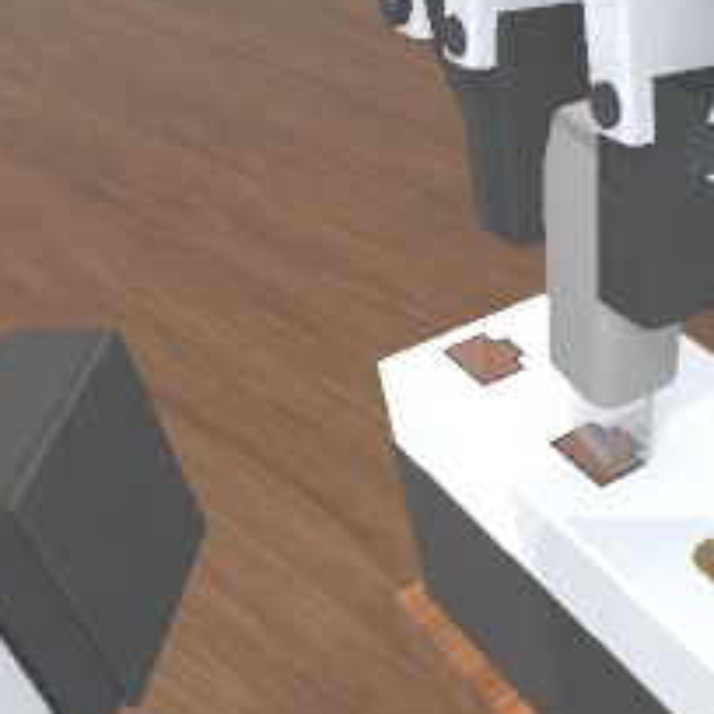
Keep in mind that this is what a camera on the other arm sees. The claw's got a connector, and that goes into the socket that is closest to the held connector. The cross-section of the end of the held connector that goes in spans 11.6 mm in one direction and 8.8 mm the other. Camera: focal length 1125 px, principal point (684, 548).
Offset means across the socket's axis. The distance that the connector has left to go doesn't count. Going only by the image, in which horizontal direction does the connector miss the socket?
Rightward
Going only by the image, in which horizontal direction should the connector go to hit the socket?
Leftward
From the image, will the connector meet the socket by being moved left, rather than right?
Yes
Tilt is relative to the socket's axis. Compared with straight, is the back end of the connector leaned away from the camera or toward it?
Toward the camera
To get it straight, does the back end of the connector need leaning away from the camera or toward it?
Away from the camera
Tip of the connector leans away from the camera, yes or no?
Yes
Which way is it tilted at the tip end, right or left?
left
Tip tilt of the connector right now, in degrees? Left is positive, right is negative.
+3.4°
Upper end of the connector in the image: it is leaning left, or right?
right
